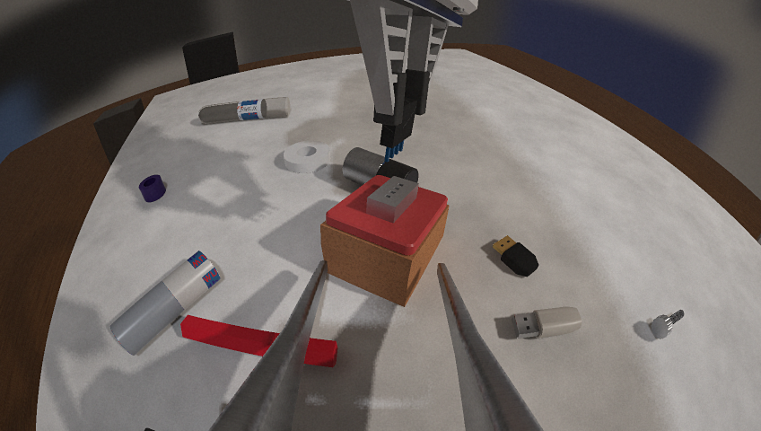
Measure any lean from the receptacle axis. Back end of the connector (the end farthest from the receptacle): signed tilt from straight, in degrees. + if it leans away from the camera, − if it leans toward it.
-3°
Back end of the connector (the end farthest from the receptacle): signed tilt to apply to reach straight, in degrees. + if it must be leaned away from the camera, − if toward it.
3°
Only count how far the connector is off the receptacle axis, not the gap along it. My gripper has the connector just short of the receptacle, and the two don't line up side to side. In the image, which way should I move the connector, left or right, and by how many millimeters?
Right, 3 mm
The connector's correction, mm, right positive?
3 mm
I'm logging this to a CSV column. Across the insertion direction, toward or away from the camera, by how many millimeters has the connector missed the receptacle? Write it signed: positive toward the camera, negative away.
4
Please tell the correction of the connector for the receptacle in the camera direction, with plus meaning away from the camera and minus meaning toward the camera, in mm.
+4 mm
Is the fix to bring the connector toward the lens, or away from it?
Away from the lens, 4 mm.
